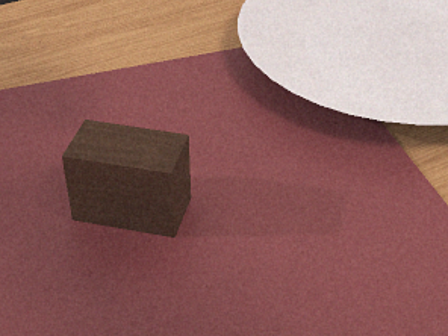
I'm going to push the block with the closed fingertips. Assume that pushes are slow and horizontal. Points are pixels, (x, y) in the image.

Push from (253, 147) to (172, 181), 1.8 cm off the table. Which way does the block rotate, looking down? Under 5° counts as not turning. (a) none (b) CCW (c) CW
c
